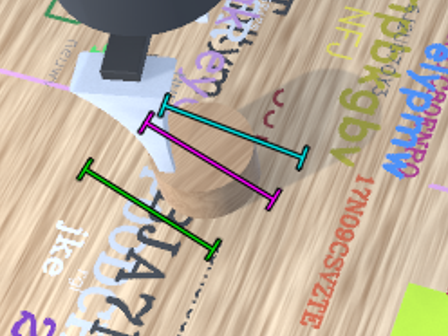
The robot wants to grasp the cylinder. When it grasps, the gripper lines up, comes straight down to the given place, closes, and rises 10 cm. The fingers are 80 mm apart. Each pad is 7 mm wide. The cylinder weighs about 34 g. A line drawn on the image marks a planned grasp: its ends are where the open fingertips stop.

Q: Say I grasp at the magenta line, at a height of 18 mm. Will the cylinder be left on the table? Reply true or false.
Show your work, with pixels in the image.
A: Open fingertips: (146, 122) and (273, 199)
Way in: clear.
The fingers overlap it by 10 mm from their tips.
Width at the pads: 50 mm
Once gripped, the pads press on it head-on.
Weight: about 34 g
Center of mass: (205, 160), 1 mm horizontally from the middle of where it's gripped
The pads can hold that.
Answer: false
